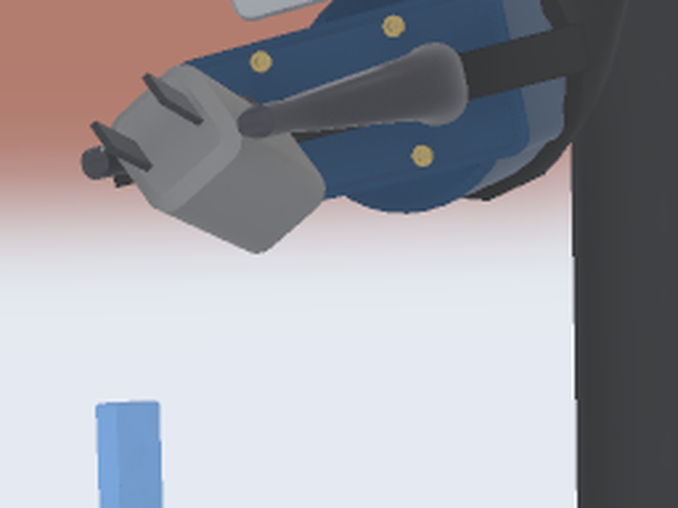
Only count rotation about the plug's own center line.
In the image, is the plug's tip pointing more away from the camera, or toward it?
Toward
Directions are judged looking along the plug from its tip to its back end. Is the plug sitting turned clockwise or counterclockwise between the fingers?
Counterclockwise
